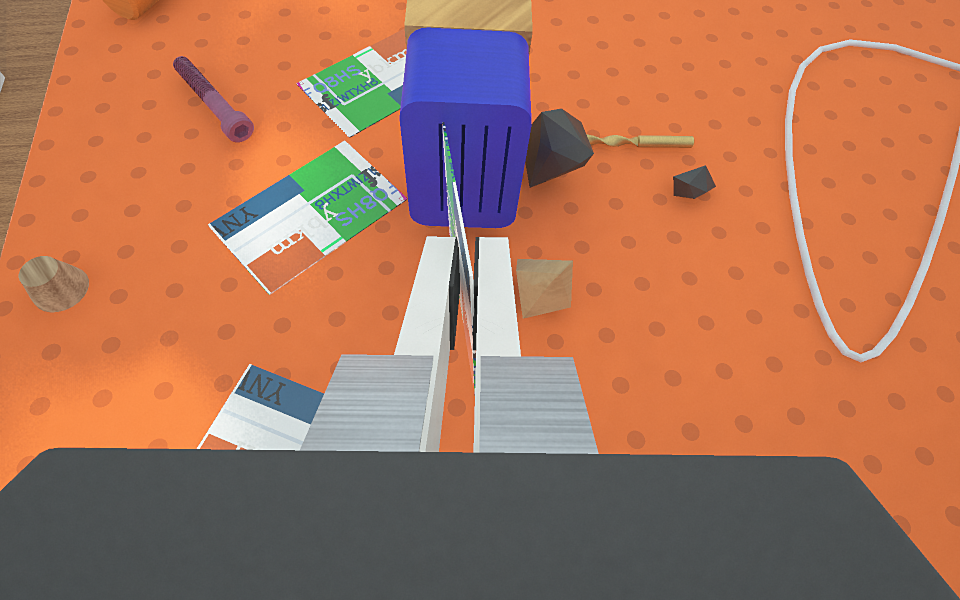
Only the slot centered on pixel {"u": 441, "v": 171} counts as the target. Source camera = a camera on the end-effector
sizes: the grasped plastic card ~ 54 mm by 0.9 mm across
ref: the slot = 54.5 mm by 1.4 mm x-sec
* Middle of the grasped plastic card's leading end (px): (447,183)
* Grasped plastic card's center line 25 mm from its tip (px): (453,220)
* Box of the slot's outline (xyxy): [438, 125, 443, 209]
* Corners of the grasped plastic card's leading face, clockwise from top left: (442,125), (444,125), (451,233), (449,233)
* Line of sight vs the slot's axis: 50 deg
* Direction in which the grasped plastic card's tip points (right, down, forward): [-0.13, -0.70, 0.70]
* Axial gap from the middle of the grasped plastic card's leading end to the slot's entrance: 9.3 mm
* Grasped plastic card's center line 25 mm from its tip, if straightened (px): (444,234)
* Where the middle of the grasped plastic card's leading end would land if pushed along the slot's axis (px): (448,166)

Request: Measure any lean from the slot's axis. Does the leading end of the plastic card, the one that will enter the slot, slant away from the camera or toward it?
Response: away

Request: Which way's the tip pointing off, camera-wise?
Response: Away from the camera.

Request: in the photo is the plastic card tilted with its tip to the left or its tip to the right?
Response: left

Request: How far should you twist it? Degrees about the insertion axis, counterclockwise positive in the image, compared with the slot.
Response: -3

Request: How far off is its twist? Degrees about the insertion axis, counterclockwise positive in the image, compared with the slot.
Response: +3

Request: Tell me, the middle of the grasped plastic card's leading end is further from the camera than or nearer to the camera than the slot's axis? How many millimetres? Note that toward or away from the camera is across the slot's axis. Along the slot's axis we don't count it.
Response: 3.8 mm nearer

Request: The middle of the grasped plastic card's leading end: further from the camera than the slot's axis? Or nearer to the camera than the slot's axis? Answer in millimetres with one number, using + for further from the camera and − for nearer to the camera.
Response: -3.8
